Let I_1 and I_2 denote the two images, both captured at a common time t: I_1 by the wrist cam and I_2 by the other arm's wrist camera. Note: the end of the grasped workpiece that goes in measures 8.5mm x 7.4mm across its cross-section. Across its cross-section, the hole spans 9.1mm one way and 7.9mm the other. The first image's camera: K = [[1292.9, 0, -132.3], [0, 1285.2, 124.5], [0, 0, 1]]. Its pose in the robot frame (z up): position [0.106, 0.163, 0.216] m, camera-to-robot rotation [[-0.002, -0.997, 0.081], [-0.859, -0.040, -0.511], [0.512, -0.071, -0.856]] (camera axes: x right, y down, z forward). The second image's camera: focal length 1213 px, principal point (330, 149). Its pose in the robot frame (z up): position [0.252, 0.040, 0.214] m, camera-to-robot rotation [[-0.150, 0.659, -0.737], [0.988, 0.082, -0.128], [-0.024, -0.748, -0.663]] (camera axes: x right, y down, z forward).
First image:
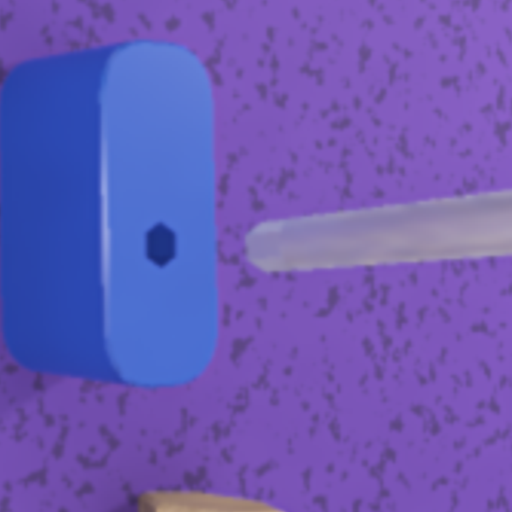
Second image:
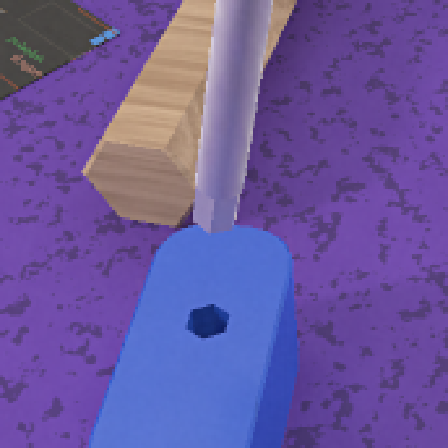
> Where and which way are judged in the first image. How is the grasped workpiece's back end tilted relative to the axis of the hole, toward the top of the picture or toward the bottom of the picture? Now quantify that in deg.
up, 4°
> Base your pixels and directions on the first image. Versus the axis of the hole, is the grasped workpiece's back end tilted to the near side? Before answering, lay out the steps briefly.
If it were straight, the grasped workpiece would be seen about 48° from end-on
It's seen about 37° from end-on
Its back end leans 48 - 37 = 11° to the near side, so its tip points to the far side
So: yes
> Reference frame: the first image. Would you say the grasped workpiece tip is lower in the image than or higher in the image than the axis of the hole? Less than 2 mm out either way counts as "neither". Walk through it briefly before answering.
Tip at (262, 247), hole at (160, 244)
Gap along the axis ≈ 28.7 mm
Pushed straight in, it lands at (145, 245)
Its miss has a component of 1.0 px toward the bottom of the picture
Scale that way ≈ 5.26 px/mm
Offset = 1.0 / 5.26 = 0.2 mm
So: neither
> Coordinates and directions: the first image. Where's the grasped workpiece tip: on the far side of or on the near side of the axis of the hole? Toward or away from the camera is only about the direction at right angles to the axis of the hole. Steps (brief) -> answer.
The first image: tip at (262, 247), hole at (160, 244)
The second image: tip at (214, 217), hole at (207, 321)
Let g be the gap along the axis, d the offset away from the first image's camera, and s the offset downward in the first image
s ≈ 0.2 mm
In the first image it looks 16.9 mm out along the axis: 0.69 g + 0.73 d = 16.9
In the second image it looks 3.8 mm across the axis (right is positive): -0.94 d + 0.34 s = 3.8
Solving: g = 28.7 mm, d = -4.0 mm
So: near side
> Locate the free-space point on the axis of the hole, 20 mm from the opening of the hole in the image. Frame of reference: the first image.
(240, 245)
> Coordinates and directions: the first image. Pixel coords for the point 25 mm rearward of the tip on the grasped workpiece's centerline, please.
(364, 237)
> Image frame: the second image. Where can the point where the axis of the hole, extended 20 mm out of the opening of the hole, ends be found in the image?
(197, 249)
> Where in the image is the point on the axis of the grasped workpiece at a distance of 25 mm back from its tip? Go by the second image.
(227, 121)
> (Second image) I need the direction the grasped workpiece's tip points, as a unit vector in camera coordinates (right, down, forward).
[-0.16, 0.67, 0.73]
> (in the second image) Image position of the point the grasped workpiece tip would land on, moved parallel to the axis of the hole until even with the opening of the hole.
(227, 322)
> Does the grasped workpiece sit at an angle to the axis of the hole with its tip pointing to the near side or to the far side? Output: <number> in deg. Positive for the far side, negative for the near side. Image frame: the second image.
8
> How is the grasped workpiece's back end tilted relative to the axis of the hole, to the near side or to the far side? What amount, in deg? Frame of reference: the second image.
near side, 8°
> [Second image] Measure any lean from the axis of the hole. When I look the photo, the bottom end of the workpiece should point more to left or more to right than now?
right
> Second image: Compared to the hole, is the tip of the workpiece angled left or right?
Left.
